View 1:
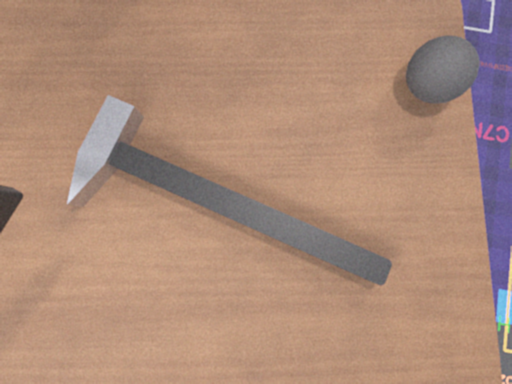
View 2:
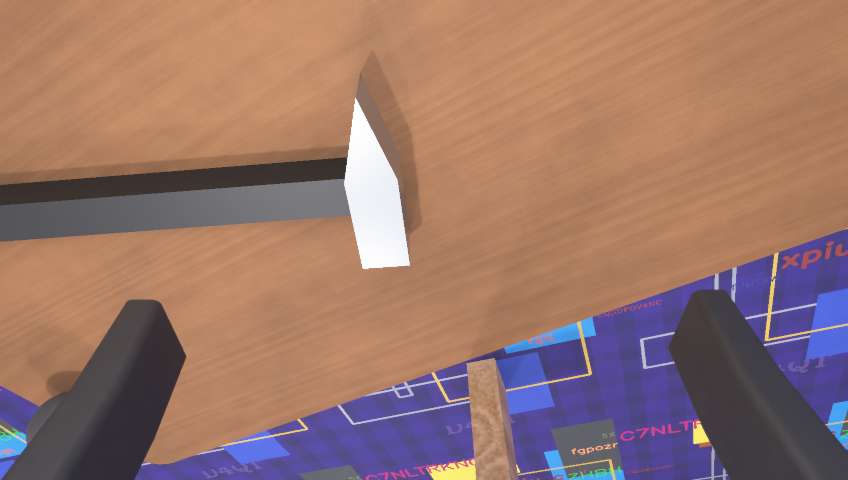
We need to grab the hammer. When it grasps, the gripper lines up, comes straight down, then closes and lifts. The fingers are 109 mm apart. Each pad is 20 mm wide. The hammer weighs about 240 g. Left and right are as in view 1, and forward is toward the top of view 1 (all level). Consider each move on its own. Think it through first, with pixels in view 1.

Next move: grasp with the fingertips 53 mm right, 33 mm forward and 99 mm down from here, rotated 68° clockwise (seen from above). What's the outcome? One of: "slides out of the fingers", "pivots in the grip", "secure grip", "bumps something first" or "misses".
Open fingertips: [111, 214] and [136, 64]
Their height above the table: 18 mm
Way in: clear.
The fingers overlap it by 2 mm from their tips.
They meet a corner or a slope.
That's too steep for friction to hold.
Answer: slides out of the fingers

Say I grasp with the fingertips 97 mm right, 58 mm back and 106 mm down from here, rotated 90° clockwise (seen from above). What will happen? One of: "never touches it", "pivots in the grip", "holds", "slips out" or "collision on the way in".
Open fingertips: [143, 341] and [223, 198]
Their height above the table: 11 mm
Way in: a finger hits the hammer at [234, 204].
Answer: collision on the way in

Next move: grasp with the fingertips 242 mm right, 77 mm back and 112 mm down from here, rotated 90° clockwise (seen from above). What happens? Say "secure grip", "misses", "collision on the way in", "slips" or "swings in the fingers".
Open fingertips: [360, 367] and [426, 225]
Their height above the table: 5 mm
Way in: clear.
Between the pads: nothing. They close 3 mm to the side of it.
Answer: misses

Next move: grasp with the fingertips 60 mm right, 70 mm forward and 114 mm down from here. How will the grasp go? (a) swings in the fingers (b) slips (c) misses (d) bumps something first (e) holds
Open fingertips: [82, 63] and [206, 127]
Their height above the table: 4 mm
Way in: clear.
Between the pads: nothing. They close 4 mm to the side of it.
Answer: c
